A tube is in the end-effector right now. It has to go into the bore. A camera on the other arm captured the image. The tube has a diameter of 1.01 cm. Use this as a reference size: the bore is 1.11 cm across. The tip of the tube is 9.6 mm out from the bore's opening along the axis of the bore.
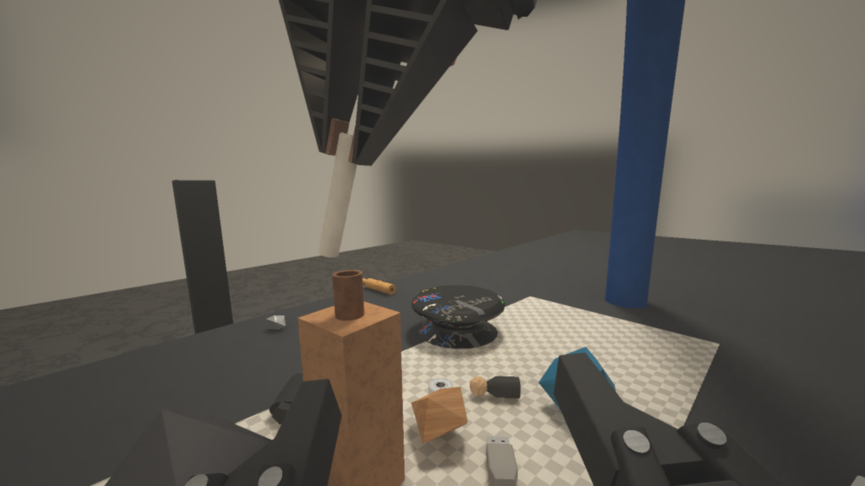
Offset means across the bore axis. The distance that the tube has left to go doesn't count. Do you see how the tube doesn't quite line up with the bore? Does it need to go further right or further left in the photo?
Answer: It needs to go further right.
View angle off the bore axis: 76°
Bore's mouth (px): [347, 273]
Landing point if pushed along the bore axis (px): [329, 271]
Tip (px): [328, 253]
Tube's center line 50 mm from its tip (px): [347, 154]
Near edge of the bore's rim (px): [347, 276]
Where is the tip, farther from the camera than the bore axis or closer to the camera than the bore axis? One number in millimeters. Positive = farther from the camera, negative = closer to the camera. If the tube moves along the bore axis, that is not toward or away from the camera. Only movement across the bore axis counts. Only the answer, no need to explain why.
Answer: 6.2
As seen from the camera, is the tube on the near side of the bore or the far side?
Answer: far
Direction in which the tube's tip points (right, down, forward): [-0.27, 0.91, 0.30]
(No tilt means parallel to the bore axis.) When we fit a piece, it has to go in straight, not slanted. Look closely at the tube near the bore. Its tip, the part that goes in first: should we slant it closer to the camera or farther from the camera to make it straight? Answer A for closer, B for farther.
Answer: A
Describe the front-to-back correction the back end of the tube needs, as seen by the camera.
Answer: Leaning away from the camera
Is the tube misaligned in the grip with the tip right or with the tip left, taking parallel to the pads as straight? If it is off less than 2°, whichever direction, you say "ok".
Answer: ok
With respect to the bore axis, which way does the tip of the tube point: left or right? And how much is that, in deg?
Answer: Left, 13°
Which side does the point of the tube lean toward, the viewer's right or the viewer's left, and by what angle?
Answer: The viewer's left, 13°
